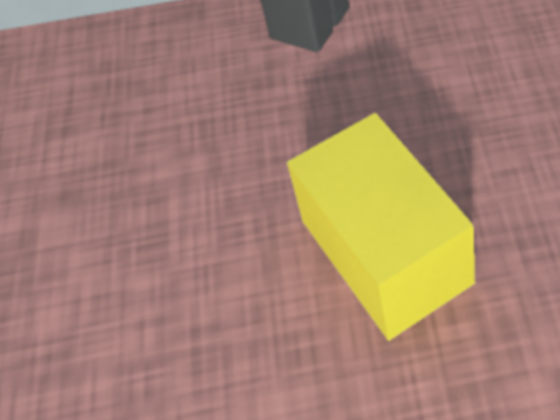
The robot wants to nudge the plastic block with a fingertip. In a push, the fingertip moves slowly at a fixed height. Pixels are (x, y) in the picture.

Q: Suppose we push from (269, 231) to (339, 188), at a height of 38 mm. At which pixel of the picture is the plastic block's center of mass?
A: (381, 223)

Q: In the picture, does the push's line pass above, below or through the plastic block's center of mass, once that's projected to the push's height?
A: Above it

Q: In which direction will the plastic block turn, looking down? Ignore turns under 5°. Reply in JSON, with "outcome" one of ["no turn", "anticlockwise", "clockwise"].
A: {"outcome": "clockwise"}
